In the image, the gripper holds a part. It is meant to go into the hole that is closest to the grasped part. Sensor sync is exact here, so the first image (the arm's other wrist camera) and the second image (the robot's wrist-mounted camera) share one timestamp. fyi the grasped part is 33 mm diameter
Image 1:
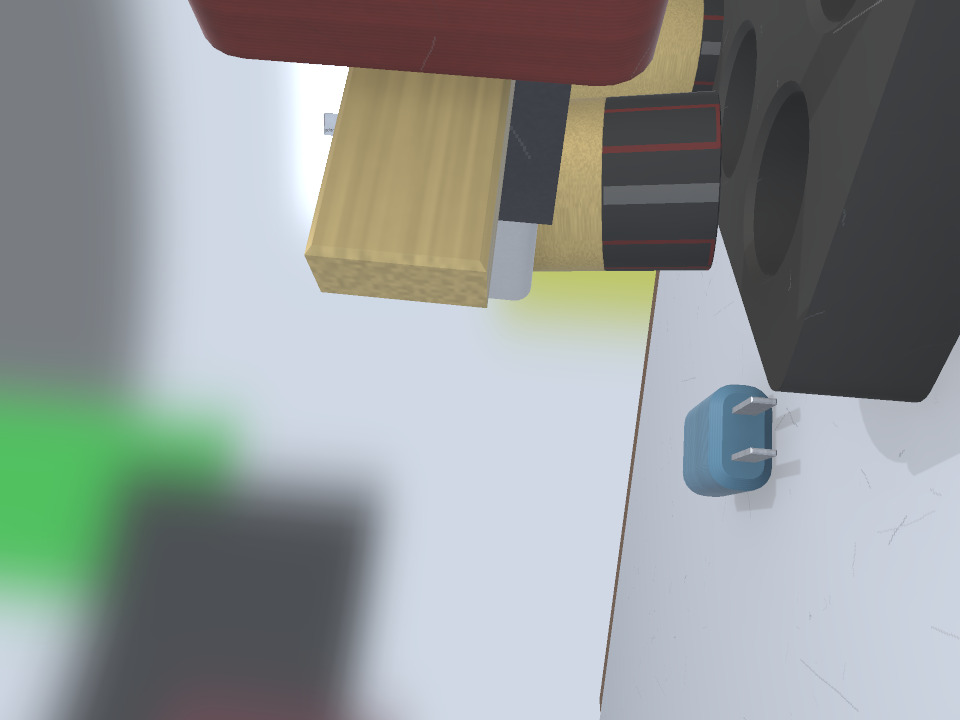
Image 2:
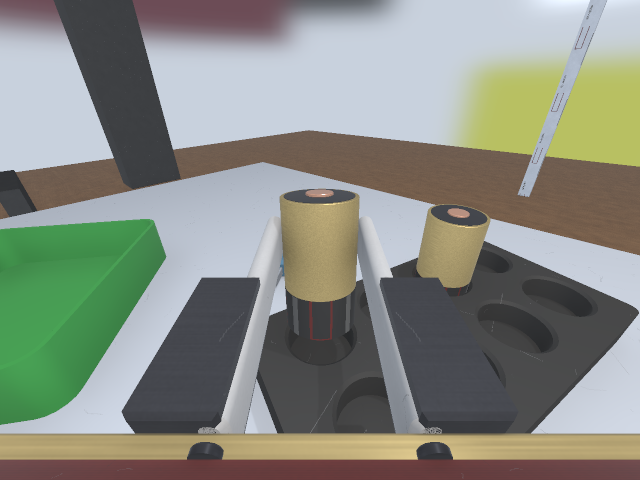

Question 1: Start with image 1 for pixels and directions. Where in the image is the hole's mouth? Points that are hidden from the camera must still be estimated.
[772, 185]
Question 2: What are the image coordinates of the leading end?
[713, 182]
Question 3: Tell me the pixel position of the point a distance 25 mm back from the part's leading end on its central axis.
[581, 187]
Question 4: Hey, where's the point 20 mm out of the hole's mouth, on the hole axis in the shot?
[664, 179]
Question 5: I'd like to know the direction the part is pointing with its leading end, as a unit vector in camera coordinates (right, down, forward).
[0.98, 0.02, -0.22]
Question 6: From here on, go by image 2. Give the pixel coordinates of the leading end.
[320, 317]
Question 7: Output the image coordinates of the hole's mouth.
[320, 333]
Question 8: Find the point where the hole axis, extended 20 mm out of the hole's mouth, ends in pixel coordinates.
[320, 303]
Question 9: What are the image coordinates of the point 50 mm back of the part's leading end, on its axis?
[319, 220]
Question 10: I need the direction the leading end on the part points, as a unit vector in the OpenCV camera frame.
[0.01, 0.94, 0.35]
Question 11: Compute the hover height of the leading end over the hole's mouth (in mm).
11 mm
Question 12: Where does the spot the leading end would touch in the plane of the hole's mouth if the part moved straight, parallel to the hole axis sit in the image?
[320, 332]
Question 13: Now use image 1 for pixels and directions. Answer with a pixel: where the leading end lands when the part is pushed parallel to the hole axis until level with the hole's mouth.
[771, 186]
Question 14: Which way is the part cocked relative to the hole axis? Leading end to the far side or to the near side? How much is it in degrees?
near side, 7 deg
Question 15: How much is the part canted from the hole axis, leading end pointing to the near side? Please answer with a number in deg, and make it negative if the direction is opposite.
7
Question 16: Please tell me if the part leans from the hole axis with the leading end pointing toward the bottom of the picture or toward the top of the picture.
up
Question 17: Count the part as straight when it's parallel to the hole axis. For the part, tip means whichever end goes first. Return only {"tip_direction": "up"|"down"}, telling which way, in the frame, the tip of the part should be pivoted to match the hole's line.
{"tip_direction": "down"}
